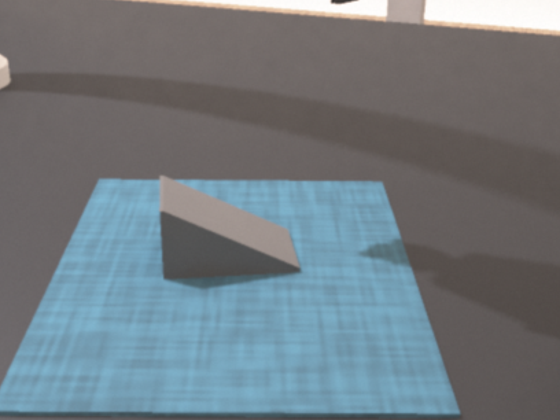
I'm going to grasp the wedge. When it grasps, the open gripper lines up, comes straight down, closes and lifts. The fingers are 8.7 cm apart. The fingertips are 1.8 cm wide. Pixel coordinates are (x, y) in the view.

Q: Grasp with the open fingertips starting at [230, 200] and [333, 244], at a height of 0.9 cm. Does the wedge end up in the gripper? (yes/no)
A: no
